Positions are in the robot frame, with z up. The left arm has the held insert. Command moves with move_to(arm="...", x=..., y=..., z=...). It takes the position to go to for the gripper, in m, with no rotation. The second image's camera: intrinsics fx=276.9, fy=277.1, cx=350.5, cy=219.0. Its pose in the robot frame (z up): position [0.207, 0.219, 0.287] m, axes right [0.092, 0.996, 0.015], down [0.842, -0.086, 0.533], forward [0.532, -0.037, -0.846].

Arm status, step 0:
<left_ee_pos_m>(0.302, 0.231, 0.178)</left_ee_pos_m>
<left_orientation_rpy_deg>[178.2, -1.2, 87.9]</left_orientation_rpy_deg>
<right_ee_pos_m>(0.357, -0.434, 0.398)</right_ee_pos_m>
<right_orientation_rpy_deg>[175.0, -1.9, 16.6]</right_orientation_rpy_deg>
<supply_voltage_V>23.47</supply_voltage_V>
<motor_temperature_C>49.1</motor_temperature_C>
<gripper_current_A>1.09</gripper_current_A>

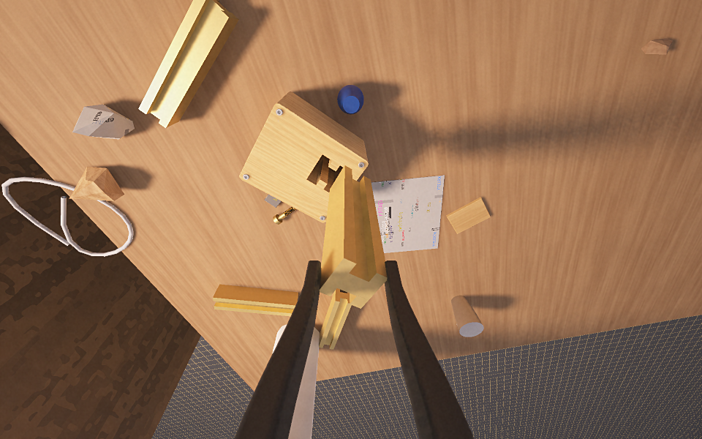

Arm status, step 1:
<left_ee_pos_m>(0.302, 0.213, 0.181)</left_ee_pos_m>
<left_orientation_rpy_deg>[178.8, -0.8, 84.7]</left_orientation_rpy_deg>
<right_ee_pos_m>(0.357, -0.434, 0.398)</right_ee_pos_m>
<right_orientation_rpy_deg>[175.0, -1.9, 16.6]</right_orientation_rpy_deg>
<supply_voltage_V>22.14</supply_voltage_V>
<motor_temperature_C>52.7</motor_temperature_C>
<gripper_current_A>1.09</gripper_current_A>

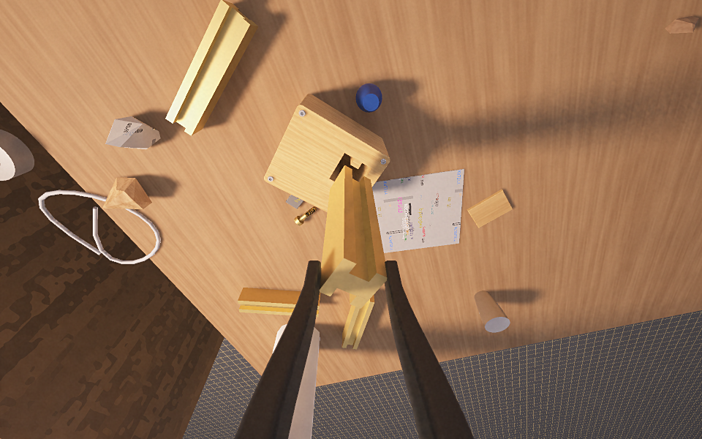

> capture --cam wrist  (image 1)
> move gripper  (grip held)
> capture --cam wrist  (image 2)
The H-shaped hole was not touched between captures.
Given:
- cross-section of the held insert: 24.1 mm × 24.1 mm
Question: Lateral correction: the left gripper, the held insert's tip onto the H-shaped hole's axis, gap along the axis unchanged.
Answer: move_to(arm="left", x=0.303, y=0.213, z=0.181)
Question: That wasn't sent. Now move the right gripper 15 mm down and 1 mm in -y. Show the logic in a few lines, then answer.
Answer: Now at (0.357, -0.434, 0.398)
Move by (0.000, -0.001, -0.015)
x: 0.357 + 0.000 = 0.357
y: -0.434 - 0.001 = -0.435
z: 0.398 - 0.015 = 0.383
Answer: move_to(arm="right", x=0.357, y=-0.435, z=0.383)
